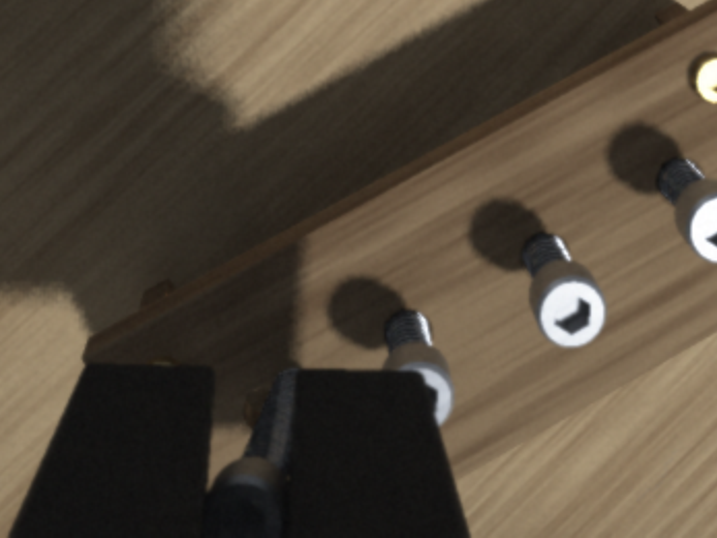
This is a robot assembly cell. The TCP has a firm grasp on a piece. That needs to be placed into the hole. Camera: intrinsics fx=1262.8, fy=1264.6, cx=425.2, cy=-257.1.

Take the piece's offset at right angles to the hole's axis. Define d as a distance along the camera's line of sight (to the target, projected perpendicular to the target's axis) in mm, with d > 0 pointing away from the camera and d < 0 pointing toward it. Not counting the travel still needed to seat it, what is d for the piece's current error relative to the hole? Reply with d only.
-2
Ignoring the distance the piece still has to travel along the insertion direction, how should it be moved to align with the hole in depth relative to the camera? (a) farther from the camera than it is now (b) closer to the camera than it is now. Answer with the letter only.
a
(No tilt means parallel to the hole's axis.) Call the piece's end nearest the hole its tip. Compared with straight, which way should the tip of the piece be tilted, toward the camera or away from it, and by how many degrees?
Toward the camera, 11°
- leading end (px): [293, 389]
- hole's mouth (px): [266, 412]
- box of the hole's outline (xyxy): [242, 389, 289, 435]
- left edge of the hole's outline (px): [242, 413]
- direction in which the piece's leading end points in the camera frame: [0.01, 0.20, 0.98]
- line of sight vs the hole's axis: 28 degrees
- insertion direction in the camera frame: [-0.10, 0.00, 1.00]
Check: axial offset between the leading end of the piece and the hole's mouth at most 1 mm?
yes
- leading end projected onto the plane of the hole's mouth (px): [293, 386]
